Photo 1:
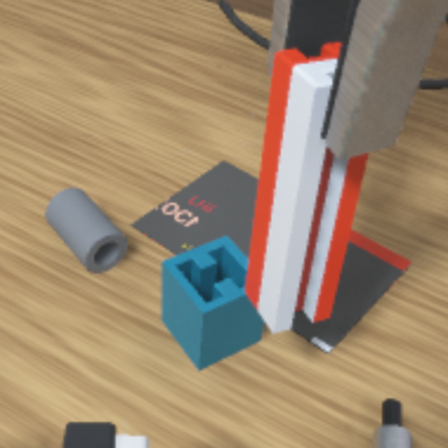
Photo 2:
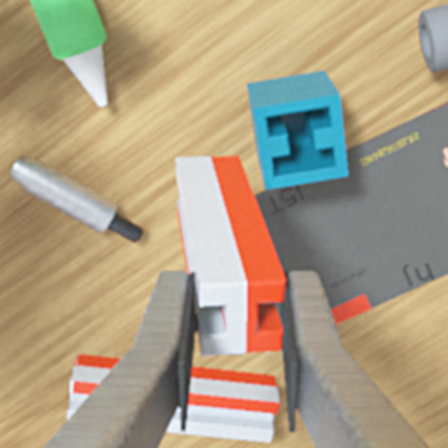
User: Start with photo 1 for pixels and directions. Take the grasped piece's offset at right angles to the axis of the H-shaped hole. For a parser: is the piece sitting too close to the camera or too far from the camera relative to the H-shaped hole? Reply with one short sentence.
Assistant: It is too close to the camera.

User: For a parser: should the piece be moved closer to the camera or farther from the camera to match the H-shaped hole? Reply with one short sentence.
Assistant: It should be moved farther from the camera.

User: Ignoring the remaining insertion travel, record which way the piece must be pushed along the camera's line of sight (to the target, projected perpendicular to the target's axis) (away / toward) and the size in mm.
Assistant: Away, 17.4 mm

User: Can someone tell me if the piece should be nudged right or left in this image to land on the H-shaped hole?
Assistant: It should be nudged left.

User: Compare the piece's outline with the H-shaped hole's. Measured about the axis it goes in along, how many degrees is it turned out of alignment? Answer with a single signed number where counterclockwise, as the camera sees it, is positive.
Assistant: -9 degrees

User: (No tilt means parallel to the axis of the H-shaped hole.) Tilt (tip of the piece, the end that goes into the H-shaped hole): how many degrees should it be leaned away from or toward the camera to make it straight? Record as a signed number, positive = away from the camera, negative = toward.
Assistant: 4°
